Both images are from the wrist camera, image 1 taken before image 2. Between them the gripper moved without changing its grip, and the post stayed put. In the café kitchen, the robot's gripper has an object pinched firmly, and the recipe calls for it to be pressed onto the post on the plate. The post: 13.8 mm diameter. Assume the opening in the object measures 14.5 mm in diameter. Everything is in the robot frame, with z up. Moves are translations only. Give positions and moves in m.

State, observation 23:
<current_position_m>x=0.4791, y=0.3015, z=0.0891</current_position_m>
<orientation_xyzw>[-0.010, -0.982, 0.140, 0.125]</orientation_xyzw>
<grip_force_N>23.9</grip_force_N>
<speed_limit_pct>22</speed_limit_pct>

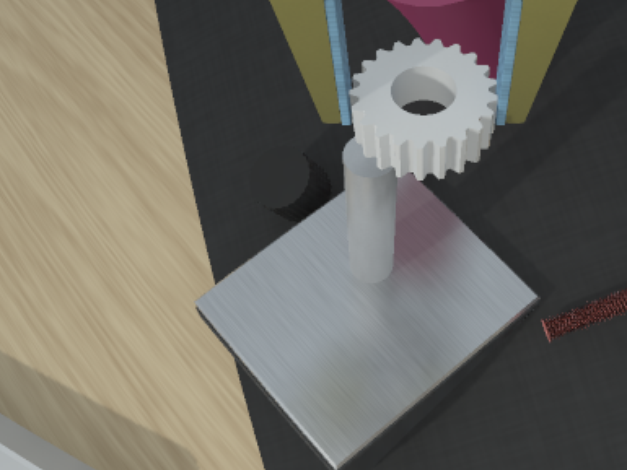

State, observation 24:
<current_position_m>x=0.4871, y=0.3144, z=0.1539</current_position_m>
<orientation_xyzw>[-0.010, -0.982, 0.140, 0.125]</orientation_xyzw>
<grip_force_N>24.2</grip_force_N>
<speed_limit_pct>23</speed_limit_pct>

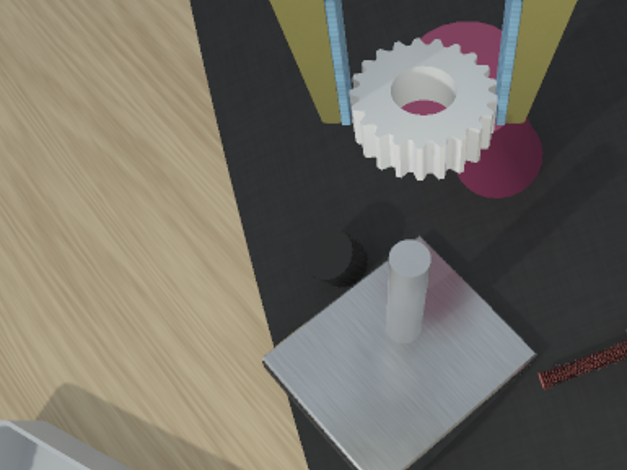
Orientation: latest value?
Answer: [-0.010, -0.982, 0.140, 0.125]

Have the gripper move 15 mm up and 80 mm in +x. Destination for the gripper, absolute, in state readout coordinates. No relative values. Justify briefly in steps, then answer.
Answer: Now at x=0.4871, y=0.3144, z=0.1539
Move by x=0.0800, y=0.0000, z=0.0150
x: 0.4871 + 0.0800 = 0.5671
y: 0.3144 + 0.0000 = 0.3144
z: 0.1539 + 0.0150 = 0.1689
=> x=0.5671, y=0.3144, z=0.1689
